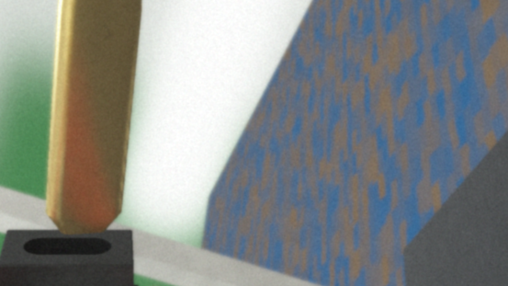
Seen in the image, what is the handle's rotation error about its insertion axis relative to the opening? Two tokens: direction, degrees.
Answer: anticlockwise 18

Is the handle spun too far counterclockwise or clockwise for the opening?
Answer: Counterclockwise

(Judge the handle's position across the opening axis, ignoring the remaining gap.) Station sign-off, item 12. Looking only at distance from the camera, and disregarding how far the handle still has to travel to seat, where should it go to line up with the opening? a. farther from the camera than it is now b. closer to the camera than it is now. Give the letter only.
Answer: a

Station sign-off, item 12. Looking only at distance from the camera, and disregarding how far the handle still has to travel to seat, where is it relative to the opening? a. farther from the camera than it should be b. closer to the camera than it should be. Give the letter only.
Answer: b

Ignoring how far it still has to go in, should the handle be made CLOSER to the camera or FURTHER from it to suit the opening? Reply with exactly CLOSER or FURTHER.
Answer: FURTHER

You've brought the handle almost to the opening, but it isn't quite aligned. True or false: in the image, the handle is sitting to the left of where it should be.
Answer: False

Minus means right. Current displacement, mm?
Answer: -3.1 mm

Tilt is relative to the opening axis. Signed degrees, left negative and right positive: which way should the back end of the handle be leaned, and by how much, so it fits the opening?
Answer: -5°

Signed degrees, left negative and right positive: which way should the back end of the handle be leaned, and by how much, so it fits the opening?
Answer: -5°

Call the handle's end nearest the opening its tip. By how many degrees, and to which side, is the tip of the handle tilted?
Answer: 5° to the left
